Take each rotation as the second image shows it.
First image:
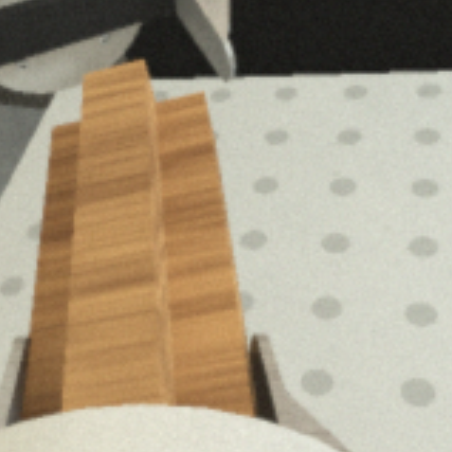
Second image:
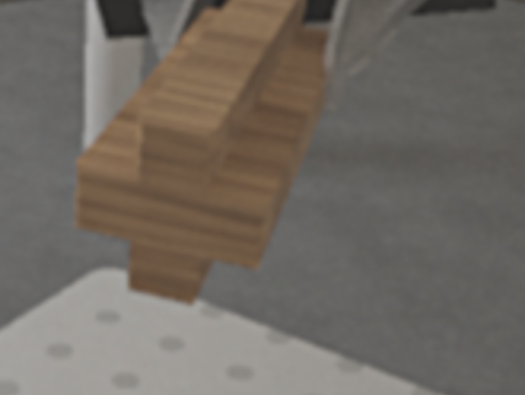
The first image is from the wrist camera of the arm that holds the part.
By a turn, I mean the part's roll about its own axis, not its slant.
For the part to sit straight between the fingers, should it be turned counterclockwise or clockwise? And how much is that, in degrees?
14° counterclockwise
